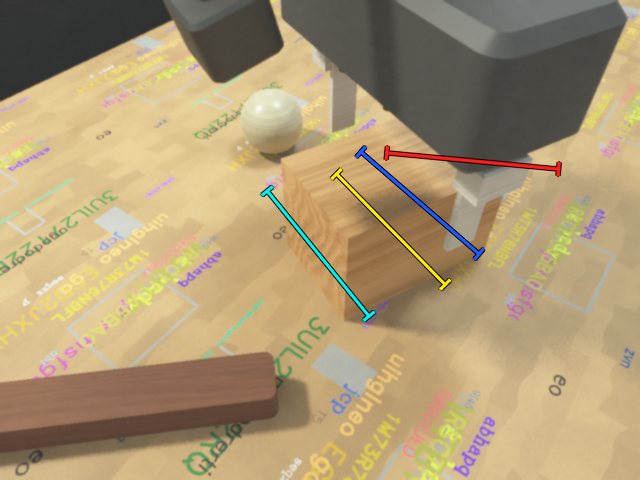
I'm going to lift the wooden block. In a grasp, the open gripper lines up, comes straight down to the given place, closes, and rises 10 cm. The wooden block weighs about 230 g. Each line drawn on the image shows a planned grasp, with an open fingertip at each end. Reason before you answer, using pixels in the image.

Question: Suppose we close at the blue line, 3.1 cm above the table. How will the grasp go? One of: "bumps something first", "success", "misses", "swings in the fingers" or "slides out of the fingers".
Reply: Open fingertips: [360, 151] and [479, 254]
Way in: clear.
The fingers overlap it by 3.1 cm from their tips.
Width at the pads: 6.3 cm
Once gripped, the pads press on it head-on.
Weight: about 230 g
Center of mass: [389, 208], 1.6 cm horizontally from the middle of where it's gripped
The pads can hold that.
Answer: success
